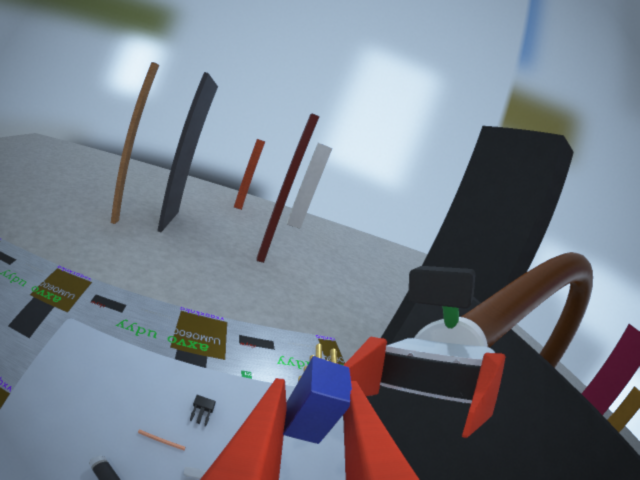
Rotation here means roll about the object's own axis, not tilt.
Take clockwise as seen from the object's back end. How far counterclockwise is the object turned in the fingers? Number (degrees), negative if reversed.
-22

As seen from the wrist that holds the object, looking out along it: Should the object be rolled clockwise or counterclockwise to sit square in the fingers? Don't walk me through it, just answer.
counterclockwise

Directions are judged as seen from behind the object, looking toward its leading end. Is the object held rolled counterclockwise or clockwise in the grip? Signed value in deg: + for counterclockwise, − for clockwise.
-22
